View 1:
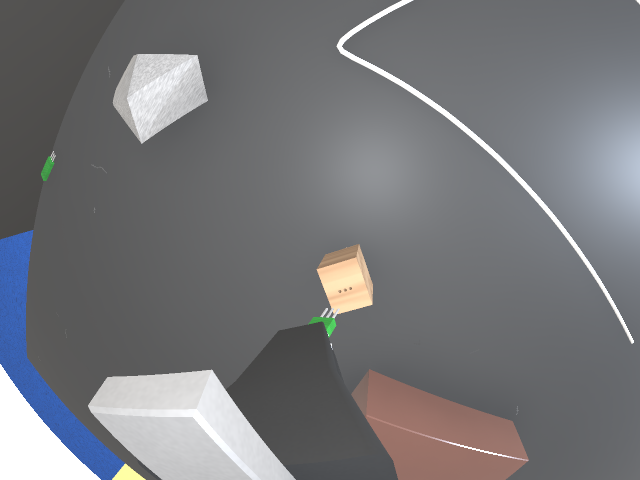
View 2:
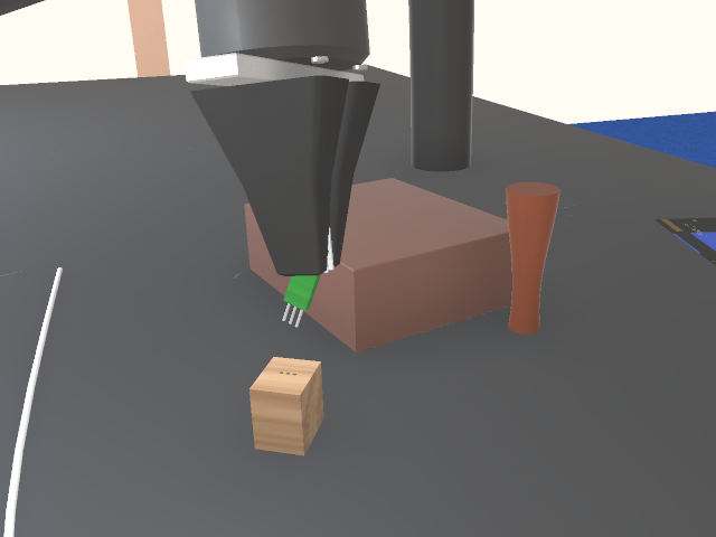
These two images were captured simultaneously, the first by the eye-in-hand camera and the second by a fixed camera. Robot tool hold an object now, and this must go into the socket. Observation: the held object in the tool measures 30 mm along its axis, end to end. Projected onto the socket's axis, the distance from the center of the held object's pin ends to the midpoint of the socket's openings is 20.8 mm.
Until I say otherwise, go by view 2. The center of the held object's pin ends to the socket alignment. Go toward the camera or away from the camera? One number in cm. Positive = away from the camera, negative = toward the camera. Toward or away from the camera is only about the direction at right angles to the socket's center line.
0.21

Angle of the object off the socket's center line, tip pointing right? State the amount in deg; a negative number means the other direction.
-20

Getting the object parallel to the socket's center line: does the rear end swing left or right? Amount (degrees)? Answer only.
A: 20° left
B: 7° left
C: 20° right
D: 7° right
A

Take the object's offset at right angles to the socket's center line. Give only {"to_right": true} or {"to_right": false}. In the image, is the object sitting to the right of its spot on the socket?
{"to_right": true}
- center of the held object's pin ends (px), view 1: (332, 308)
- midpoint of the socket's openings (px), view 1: (344, 290)
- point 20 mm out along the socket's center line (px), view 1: (340, 309)
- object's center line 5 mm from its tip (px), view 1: (327, 316)
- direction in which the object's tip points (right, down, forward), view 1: [0.41, -0.44, 0.80]
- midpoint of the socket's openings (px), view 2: (288, 373)
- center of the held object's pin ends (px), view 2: (290, 323)
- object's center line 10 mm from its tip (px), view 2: (298, 298)
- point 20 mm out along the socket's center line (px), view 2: (284, 323)
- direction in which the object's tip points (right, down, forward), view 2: [-0.32, 0.90, 0.31]
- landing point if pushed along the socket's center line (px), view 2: (293, 375)
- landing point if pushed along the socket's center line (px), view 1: (338, 289)
